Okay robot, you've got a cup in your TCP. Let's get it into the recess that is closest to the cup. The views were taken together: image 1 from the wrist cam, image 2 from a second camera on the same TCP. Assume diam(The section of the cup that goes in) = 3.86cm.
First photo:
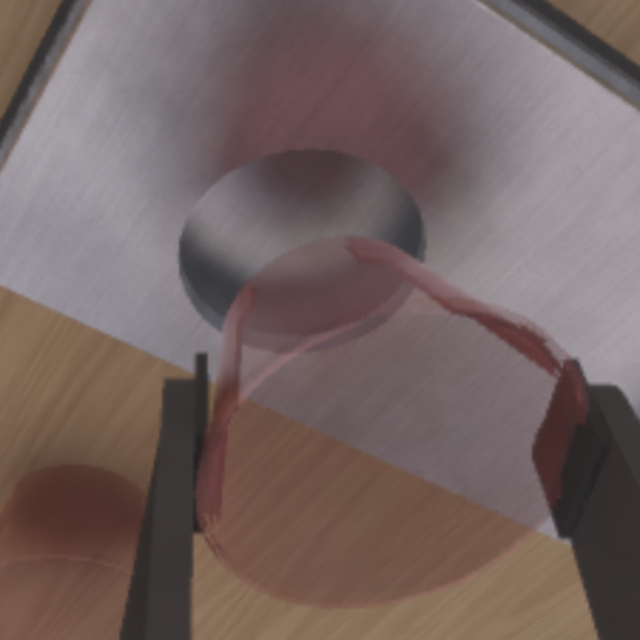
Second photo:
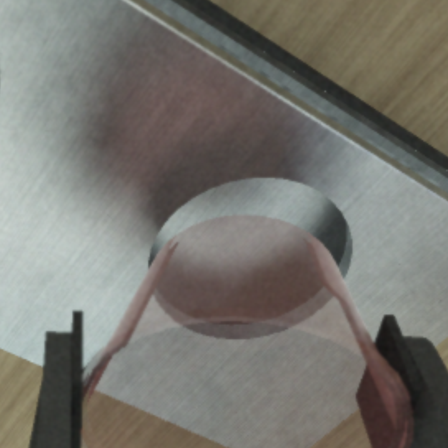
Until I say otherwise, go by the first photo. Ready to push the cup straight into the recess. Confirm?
Not yet. Swing the cup's back end 10° to the left and 3° away from the viewer, pivoting on its leading end. Shift the cup 3 mm to the left and 6 mm toward the viewer. Then push it straight in.
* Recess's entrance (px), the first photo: x=301, y=259
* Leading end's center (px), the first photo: x=329, y=334
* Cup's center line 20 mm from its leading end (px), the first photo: x=361, y=403
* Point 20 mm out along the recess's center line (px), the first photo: x=309, y=328
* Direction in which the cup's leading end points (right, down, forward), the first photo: [-0.14, -0.61, 0.78]
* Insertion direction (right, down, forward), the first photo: [0.02, -0.69, 0.73]
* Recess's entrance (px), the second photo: x=248, y=265
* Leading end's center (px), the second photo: x=241, y=288
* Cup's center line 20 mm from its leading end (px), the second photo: x=238, y=360
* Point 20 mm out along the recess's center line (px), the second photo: x=262, y=324
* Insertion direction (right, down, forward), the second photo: [0.02, -0.69, 0.73]
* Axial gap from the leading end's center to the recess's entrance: 15 mm
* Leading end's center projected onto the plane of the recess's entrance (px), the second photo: x=232, y=245
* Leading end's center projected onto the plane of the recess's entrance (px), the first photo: x=322, y=283
